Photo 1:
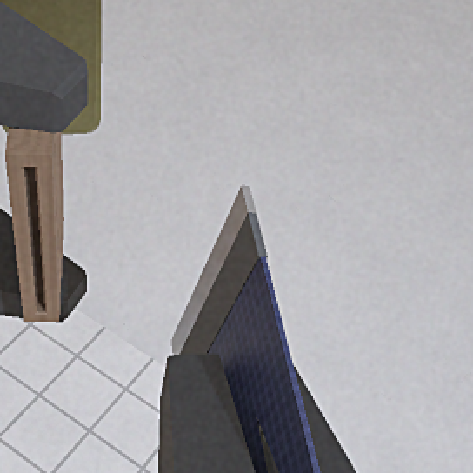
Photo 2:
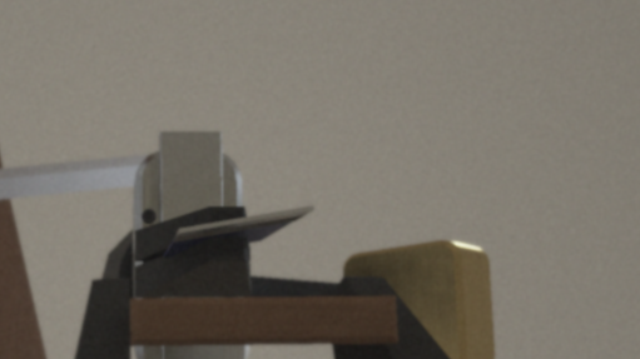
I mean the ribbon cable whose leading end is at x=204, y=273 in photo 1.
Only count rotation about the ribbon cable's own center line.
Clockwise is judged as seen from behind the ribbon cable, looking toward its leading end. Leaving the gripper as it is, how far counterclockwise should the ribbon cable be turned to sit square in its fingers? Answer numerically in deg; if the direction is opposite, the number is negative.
10
